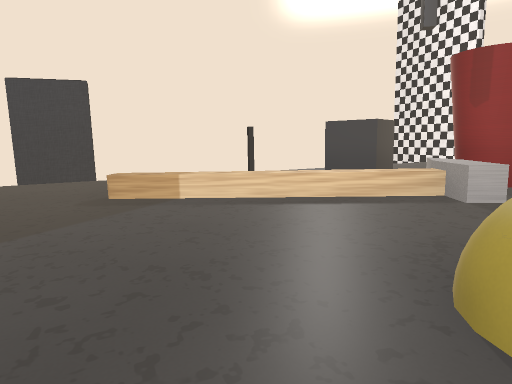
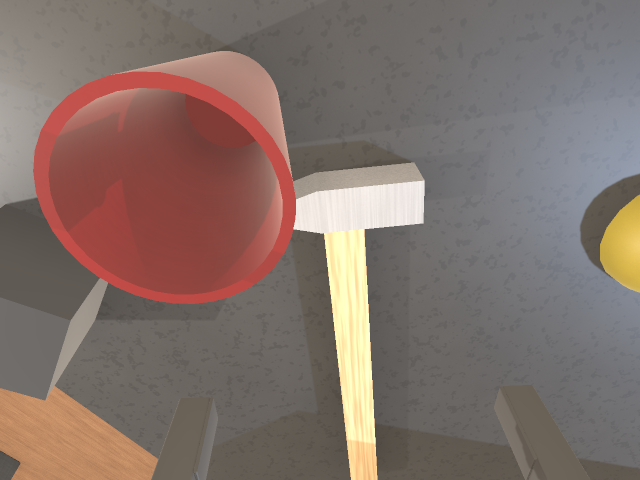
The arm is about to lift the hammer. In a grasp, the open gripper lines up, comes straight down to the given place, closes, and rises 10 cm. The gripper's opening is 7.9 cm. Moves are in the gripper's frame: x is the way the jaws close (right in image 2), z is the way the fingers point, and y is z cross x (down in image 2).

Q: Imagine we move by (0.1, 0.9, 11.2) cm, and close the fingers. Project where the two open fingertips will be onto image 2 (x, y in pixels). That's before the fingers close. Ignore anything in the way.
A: (260, 233) and (413, 228)

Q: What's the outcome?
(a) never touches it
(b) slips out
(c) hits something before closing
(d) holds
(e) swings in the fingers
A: d

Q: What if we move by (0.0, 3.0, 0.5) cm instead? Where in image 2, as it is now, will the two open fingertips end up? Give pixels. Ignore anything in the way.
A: (232, 454) and (473, 444)

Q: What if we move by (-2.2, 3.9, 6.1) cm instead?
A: (204, 350) and (379, 343)
